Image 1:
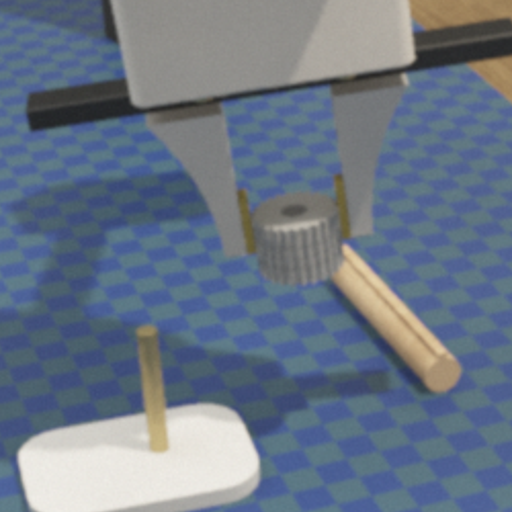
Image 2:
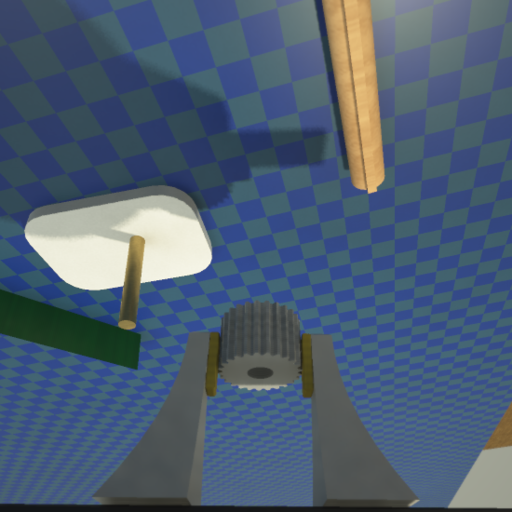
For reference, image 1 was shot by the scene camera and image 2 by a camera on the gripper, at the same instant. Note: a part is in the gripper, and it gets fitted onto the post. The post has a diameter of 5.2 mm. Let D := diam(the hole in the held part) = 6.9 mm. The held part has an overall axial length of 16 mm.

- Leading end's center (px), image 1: x=301, y=265
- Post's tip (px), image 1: x=146, y=331
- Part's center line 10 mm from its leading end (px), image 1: x=297, y=230
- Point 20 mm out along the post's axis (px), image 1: x=138, y=260
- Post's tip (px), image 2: x=127, y=324
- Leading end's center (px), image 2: x=260, y=322
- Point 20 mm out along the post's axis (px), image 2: x=119, y=384
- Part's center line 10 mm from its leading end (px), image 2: x=260, y=354
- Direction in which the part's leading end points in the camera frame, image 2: [-0.01, -0.82, 0.58]
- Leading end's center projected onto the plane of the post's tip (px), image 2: x=258, y=296
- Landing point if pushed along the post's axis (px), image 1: x=303, y=296
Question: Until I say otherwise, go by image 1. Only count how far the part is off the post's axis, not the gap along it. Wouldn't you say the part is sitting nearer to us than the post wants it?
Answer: No
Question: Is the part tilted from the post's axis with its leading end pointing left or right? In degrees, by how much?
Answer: Right, 4°
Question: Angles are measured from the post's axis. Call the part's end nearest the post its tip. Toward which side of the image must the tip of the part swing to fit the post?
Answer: Left
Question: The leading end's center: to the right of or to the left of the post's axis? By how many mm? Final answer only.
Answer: Right, 40.6 mm
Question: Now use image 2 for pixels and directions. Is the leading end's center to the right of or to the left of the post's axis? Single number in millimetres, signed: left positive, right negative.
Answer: -38.7
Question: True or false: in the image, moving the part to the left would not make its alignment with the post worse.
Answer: True
